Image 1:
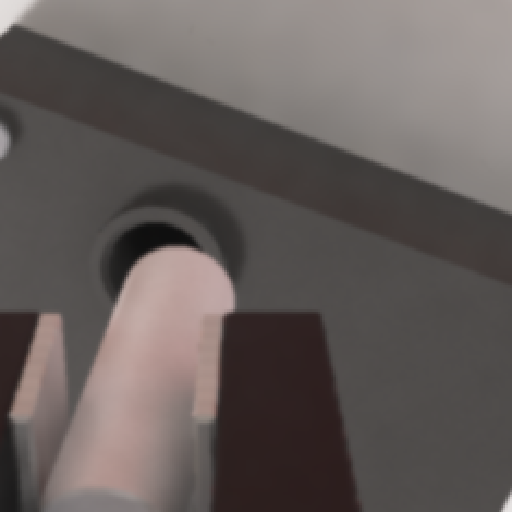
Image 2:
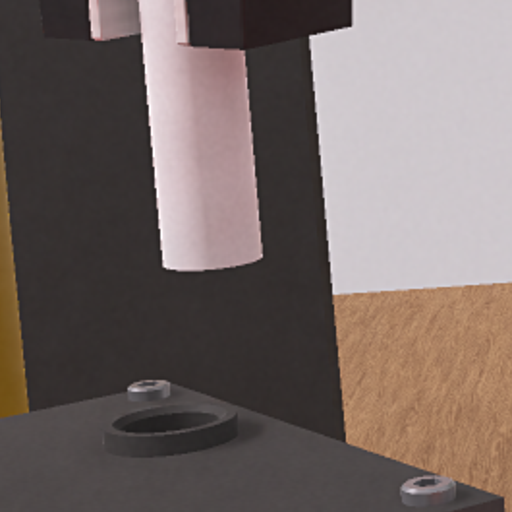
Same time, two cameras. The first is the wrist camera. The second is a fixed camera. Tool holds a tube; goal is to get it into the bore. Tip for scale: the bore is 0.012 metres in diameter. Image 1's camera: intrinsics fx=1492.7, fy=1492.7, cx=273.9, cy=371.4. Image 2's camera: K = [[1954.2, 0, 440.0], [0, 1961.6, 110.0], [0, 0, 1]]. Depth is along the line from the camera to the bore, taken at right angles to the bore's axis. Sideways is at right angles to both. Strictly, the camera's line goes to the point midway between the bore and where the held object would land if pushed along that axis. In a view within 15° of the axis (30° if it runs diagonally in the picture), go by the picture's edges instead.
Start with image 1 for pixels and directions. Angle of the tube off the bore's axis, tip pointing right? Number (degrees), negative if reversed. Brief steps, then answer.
Tip at (179, 298)
30 mm back along its center line: (138, 433)
If it were straight, that would be at (131, 429)
The difference has a component of 8.3 px right
At about 11.37 px/mm, that's 8.3 / 11.37 = 0.7 mm
Its back end leans asin(0.7 / 30) = 1° that way, so its tip points left
=> -1
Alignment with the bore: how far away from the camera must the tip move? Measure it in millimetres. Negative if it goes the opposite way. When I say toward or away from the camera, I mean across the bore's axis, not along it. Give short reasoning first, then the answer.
Image 1: tip at (179, 298), bore at (157, 271)
Image 2: tip at (212, 260), bore at (169, 418)
Let g be the gap along the axis, d the offset away from image 1's camera, and s the offset to the right in image 1
s ≈ 3.4 mm
In image 1 it looks 1.7 mm out along the axis: 0.4 g + 0.92 d - 0.02 s = 1.7
In image 2 it looks 17.8 mm out along the axis: 0.97 g - 0.08 d - 0.21 s = 17.8
Solving: g = 18.6 mm, d = -6.2 mm
=> 6.2
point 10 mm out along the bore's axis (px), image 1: (143, 304)
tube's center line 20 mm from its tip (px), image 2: (197, 93)
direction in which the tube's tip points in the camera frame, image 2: [0.08, 0.99, 0.11]
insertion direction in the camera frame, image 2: [0.09, 0.99, 0.08]
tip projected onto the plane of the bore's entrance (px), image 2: (227, 412)
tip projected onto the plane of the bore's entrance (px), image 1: (200, 238)
